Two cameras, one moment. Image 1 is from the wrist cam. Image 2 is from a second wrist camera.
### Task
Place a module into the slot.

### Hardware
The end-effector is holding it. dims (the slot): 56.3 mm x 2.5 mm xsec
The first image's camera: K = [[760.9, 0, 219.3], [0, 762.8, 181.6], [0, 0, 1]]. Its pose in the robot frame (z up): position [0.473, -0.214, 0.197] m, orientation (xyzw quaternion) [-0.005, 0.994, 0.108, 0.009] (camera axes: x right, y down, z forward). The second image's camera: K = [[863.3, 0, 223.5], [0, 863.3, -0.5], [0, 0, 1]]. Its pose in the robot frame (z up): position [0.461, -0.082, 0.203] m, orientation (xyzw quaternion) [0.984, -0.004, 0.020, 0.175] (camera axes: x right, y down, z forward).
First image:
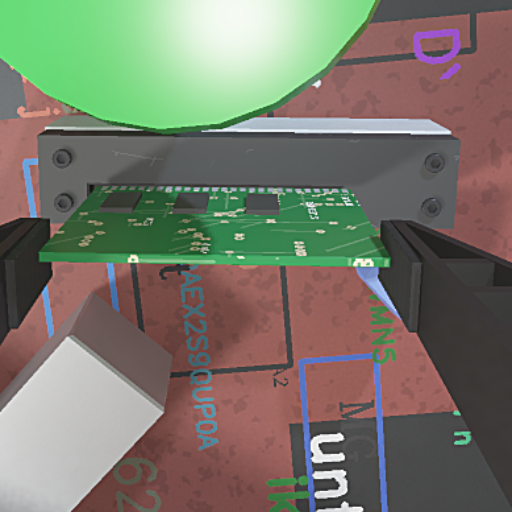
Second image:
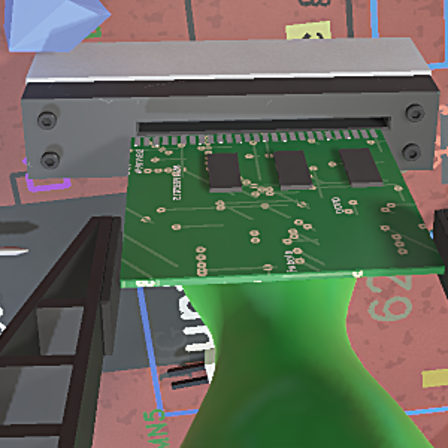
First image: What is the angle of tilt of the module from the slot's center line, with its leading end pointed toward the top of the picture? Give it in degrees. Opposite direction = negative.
0
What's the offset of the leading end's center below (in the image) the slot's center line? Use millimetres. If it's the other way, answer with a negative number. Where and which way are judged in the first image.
-1
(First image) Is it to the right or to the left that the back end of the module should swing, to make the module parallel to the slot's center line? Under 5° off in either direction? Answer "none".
none
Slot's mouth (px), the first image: (215, 192)
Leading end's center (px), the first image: (223, 190)
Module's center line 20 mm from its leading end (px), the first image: (219, 213)
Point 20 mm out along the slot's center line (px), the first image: (212, 215)
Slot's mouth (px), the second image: (264, 126)
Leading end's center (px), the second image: (256, 135)
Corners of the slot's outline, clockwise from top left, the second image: (138, 123), (388, 118), (388, 128), (138, 133)
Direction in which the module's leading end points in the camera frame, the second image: [-0.06, -0.35, 0.94]
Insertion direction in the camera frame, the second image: [-0.04, -0.34, 0.94]
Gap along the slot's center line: 3 mm
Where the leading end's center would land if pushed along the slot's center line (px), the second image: (255, 130)
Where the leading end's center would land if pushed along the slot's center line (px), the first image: (223, 188)
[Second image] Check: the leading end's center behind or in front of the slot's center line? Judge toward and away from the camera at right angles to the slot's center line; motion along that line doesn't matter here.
Behind
